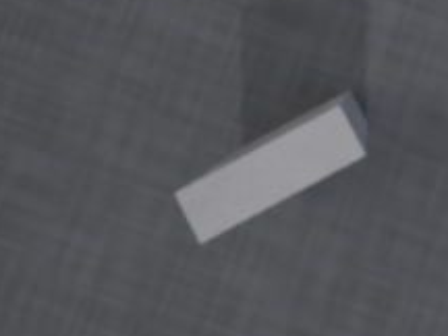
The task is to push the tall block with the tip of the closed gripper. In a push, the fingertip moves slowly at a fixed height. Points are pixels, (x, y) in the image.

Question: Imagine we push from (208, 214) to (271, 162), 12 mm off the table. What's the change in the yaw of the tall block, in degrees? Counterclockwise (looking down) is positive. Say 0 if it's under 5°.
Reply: 0
